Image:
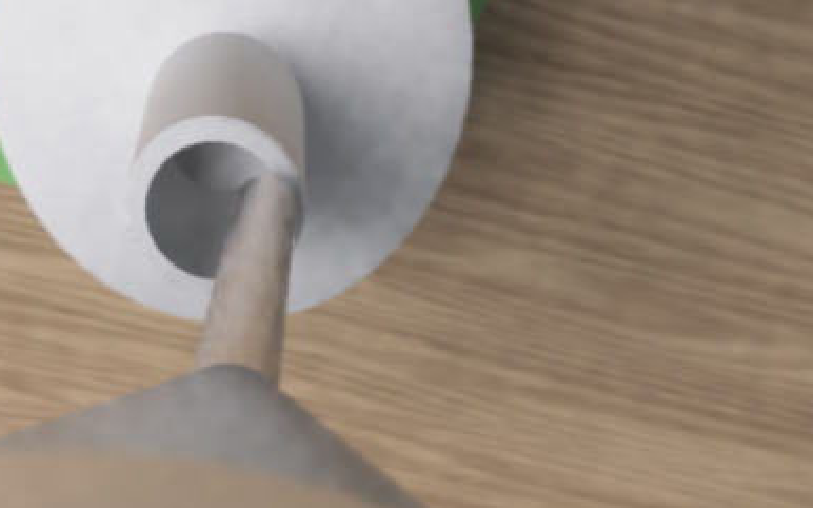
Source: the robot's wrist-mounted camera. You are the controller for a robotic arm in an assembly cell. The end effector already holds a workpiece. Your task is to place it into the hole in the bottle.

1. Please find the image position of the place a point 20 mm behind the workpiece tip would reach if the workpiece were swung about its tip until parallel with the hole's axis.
[262, 299]
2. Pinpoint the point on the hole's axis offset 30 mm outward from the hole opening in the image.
[199, 360]
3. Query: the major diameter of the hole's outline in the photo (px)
141
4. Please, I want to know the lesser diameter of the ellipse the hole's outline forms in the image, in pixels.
137
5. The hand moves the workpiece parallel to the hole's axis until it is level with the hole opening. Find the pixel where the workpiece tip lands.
[265, 198]
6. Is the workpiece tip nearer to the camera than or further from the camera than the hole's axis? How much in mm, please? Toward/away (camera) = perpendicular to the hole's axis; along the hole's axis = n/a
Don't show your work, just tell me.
3 mm nearer
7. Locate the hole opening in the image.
[214, 215]
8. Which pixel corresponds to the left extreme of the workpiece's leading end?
[235, 202]
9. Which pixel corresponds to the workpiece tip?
[265, 205]
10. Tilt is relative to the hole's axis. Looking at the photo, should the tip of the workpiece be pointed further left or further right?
It should be pointed further left.
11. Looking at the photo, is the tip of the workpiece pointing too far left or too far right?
It's pointing too far right.
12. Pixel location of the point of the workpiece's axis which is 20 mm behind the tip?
[247, 307]
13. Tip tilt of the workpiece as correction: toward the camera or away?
As correction, the tip should be tilted 4° away from the camera.
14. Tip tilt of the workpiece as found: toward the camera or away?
As found, the tip is tilted 4° toward the camera.
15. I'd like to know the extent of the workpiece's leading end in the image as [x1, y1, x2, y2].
[235, 175, 296, 234]
